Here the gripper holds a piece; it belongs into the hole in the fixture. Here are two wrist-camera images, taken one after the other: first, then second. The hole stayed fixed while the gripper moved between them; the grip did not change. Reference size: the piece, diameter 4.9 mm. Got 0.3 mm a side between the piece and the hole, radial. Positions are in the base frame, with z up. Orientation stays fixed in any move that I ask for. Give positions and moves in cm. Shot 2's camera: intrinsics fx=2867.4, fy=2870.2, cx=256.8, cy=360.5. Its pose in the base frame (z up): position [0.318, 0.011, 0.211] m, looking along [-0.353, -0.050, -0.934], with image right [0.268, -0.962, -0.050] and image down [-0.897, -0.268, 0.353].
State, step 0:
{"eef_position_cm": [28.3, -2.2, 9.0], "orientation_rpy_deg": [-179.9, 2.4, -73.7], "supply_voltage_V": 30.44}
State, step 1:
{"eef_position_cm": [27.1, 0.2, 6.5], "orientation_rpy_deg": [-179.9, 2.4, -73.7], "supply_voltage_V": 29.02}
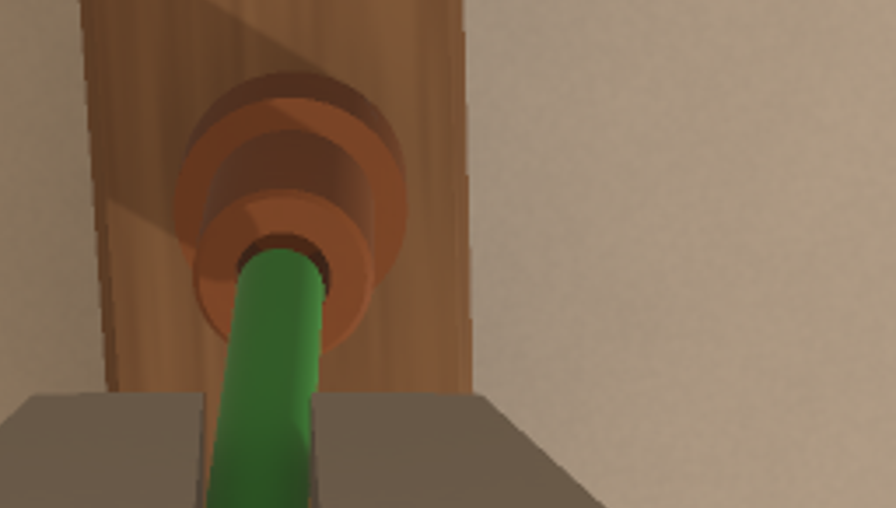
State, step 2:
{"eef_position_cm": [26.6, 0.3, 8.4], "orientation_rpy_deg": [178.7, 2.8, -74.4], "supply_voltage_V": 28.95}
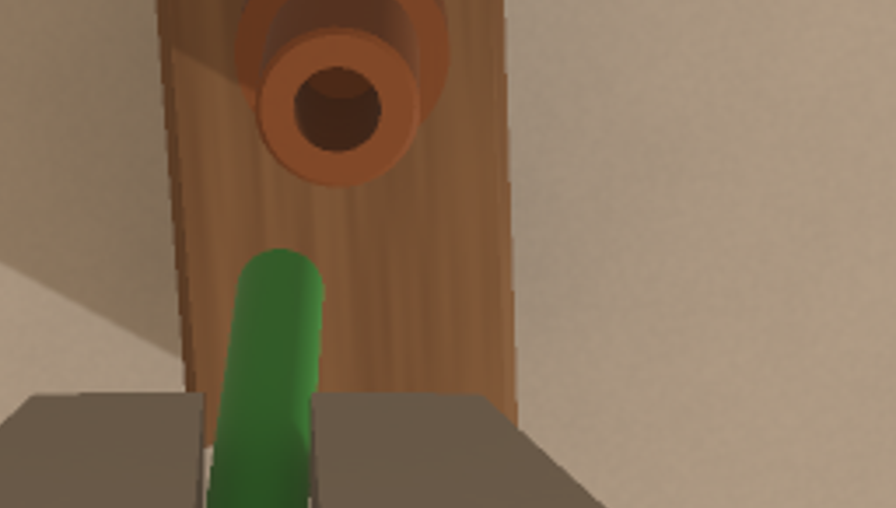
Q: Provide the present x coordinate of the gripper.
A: 26.6

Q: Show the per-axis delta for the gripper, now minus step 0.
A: [-1.7, 2.5, -0.6]
